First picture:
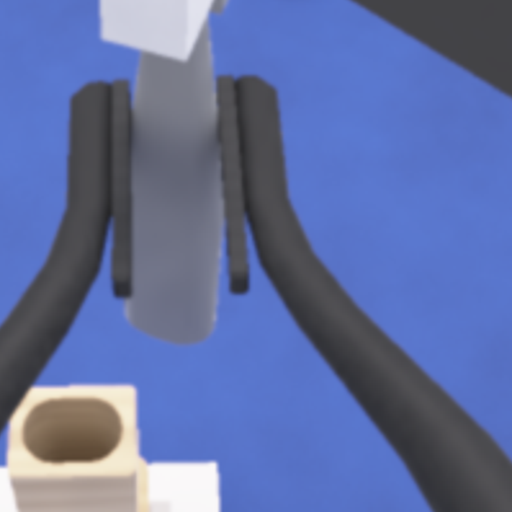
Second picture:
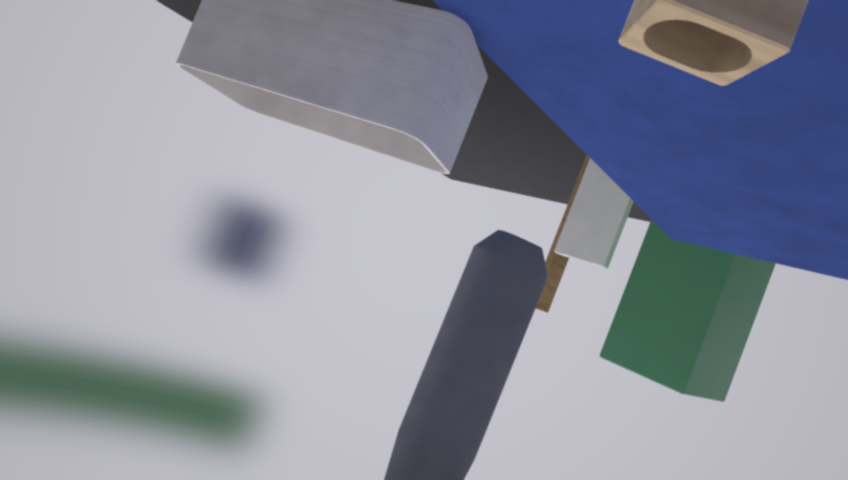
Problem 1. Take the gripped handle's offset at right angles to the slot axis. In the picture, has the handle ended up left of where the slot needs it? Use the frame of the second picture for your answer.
Yes

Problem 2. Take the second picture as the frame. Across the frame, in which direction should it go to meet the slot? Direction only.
right

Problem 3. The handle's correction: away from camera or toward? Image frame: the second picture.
Away from the camera.

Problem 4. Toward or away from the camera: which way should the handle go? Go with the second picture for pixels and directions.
Away from the camera
